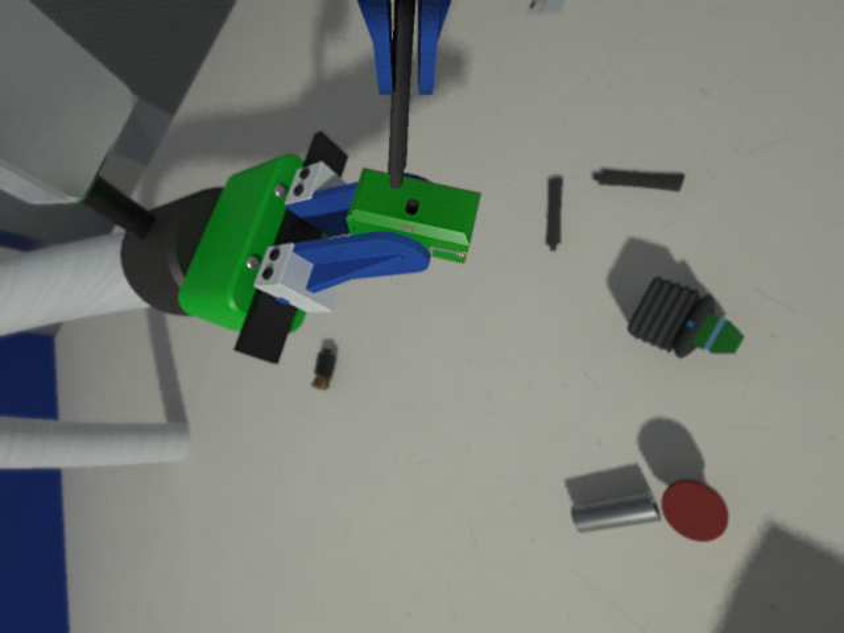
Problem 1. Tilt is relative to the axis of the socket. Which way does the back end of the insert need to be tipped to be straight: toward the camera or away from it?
The back end needs to be tipped toward the camera.

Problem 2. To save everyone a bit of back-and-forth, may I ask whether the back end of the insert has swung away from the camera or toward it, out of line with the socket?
Away

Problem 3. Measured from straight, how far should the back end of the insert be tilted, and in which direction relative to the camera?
27.4°, toward the camera

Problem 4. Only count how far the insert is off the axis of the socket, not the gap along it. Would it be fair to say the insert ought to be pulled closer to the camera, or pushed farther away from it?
pulled

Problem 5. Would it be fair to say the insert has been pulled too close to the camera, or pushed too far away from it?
pushed

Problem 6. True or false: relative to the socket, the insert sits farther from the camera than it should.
True

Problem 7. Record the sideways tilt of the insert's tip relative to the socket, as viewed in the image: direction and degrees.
Left, 5.0°

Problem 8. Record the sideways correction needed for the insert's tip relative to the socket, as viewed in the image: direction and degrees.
Right, 5.0°

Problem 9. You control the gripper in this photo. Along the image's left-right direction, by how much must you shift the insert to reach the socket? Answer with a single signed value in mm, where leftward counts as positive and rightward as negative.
-4.5 mm

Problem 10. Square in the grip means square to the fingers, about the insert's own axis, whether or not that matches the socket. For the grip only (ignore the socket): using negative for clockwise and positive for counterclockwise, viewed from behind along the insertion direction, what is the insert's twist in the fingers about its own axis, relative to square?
-14.9°
